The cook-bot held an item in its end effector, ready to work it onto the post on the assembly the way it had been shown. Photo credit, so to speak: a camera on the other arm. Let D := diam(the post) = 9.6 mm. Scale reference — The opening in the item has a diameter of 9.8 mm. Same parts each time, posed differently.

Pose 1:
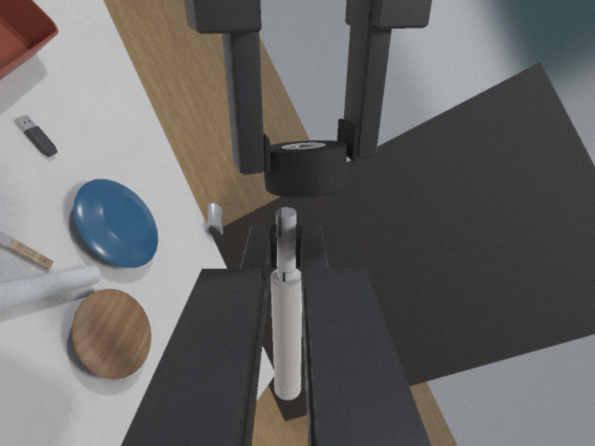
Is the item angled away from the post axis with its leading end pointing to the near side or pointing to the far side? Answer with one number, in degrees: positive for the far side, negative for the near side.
-12
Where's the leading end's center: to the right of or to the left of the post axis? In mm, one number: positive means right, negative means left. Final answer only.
+9.2
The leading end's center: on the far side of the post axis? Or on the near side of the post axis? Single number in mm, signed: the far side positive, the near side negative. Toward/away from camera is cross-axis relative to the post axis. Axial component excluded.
-1.1
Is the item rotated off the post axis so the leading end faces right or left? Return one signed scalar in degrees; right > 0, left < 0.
+4
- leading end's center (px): [305, 186]

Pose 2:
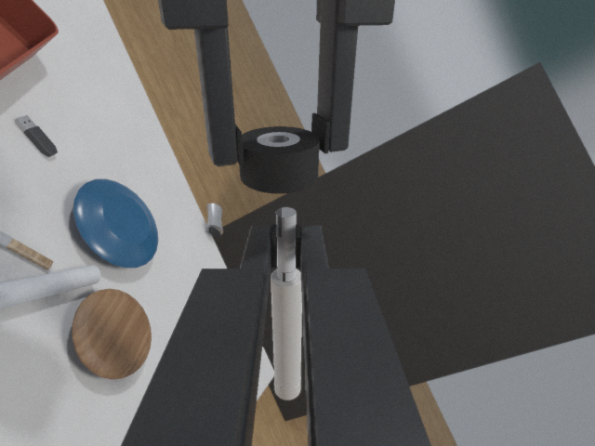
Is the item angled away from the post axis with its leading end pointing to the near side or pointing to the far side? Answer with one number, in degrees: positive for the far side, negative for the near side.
0
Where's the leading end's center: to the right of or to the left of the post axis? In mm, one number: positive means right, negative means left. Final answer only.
-2.9
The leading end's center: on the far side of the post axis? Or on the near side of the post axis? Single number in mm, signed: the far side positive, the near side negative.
+8.6
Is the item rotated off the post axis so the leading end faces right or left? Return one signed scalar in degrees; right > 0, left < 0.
0
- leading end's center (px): [279, 176]
